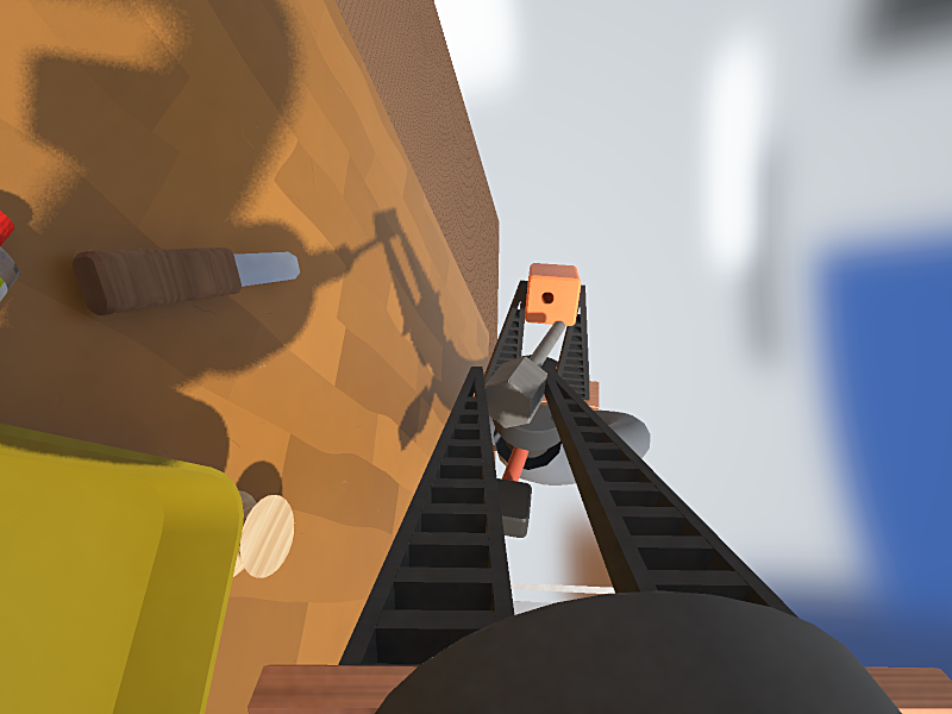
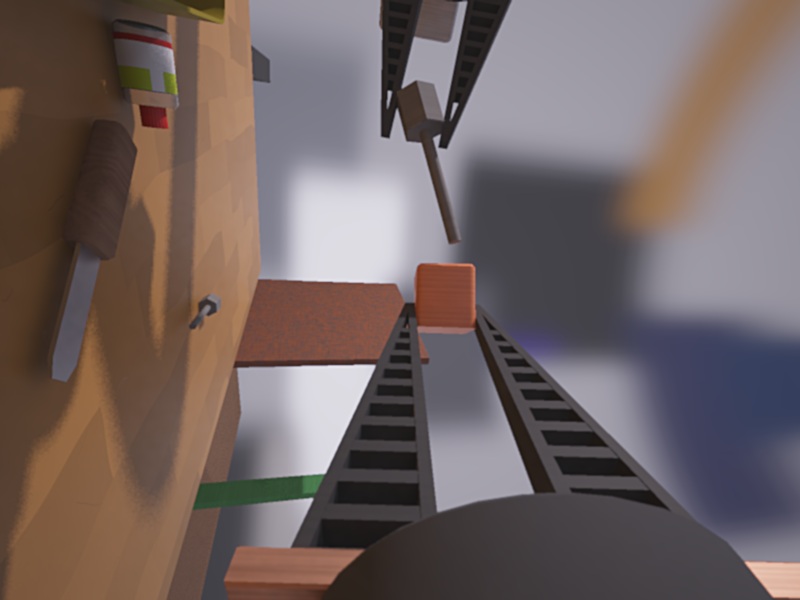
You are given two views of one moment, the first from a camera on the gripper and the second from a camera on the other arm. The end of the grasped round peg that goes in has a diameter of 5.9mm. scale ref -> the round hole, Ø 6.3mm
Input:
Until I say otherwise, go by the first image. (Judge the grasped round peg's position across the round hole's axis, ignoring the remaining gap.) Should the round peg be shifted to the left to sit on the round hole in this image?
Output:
Yes

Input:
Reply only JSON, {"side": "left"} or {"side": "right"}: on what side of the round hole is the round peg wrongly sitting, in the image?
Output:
{"side": "right"}

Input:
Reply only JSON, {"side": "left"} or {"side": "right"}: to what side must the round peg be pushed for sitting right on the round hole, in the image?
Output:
{"side": "left"}

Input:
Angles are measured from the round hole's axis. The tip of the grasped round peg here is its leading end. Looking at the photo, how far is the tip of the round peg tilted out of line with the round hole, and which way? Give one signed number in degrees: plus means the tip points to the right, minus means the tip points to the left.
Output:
16°

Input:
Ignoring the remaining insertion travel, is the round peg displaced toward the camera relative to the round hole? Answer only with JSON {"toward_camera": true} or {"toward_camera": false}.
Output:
{"toward_camera": false}

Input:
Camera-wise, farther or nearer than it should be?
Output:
Farther

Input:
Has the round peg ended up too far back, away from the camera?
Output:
Yes
